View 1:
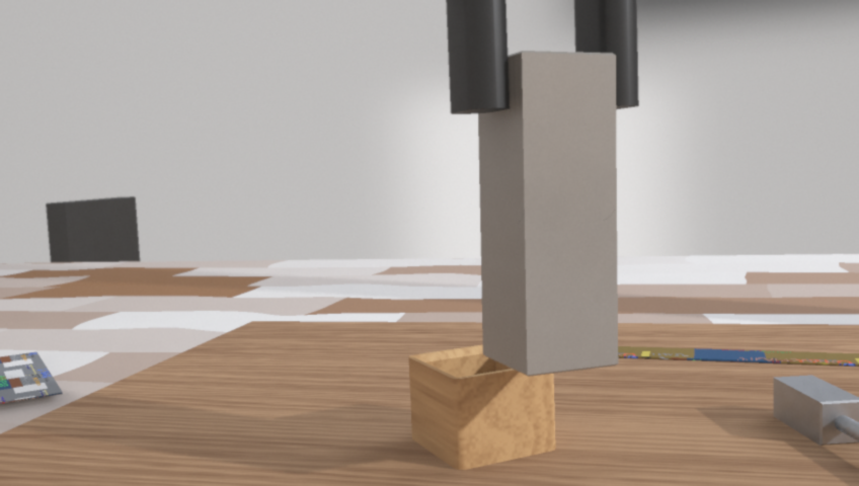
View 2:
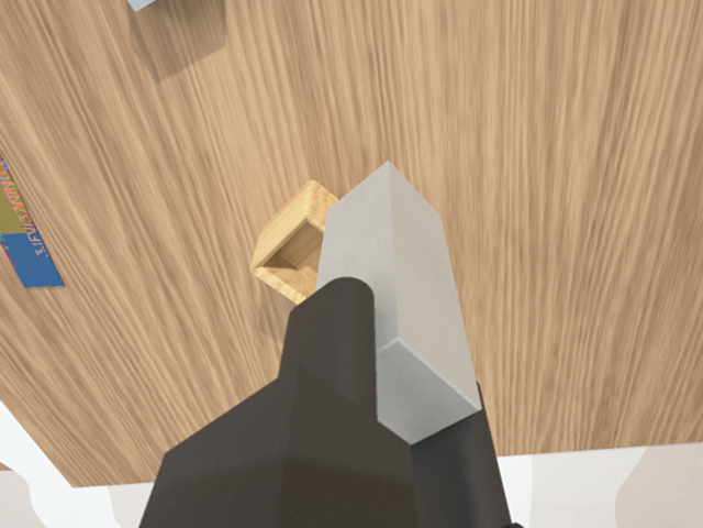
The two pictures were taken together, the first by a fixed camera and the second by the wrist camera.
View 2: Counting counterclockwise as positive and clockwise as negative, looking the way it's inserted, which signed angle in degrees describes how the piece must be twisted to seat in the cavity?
4°

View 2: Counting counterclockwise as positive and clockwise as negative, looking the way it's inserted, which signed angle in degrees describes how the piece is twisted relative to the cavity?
-4°

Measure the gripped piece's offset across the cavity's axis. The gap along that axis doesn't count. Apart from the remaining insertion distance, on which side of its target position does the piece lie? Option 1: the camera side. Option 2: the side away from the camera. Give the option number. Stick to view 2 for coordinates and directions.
1

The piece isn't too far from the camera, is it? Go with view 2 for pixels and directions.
No, it isn't.

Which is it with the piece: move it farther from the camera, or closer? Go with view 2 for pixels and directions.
Move it farther from the camera, 27.1 mm.

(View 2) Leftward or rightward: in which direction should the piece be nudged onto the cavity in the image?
Leftward

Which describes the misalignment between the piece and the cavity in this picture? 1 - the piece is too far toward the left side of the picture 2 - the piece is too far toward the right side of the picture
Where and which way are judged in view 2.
2

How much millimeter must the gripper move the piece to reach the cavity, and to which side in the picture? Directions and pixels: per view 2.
22.3 mm to the left
